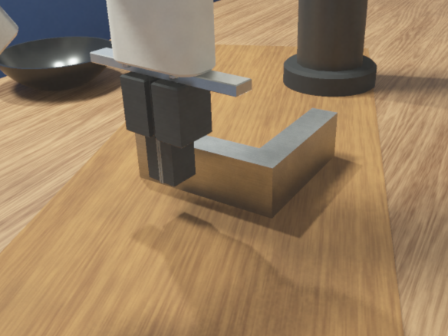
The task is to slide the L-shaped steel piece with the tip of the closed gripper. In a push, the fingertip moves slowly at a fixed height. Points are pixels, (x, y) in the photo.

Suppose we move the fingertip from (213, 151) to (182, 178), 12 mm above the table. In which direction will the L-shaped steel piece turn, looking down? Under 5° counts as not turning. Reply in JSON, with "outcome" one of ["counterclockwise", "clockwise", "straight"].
{"outcome": "counterclockwise"}
